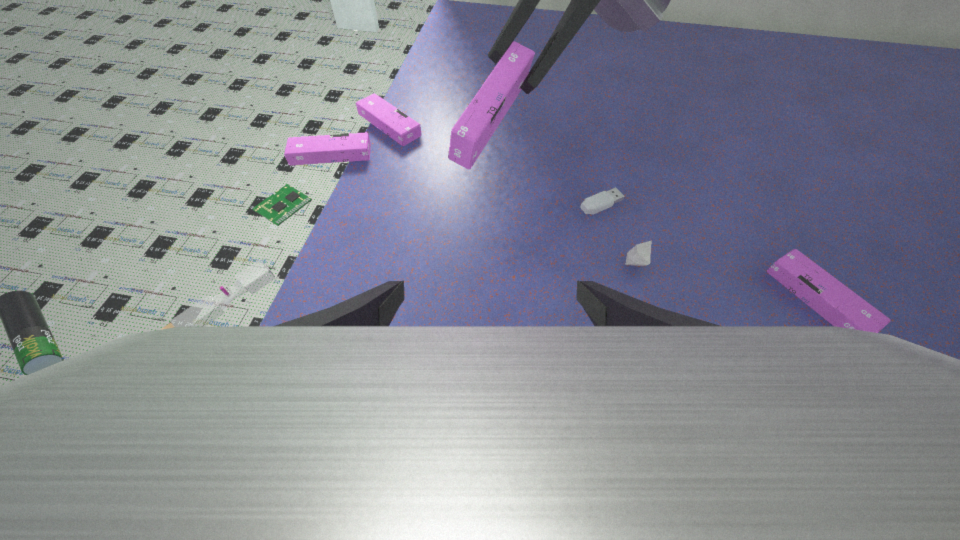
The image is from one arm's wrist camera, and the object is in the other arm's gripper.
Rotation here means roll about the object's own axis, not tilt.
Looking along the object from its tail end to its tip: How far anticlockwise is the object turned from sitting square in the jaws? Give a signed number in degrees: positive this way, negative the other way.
-22
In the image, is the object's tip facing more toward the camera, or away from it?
Toward
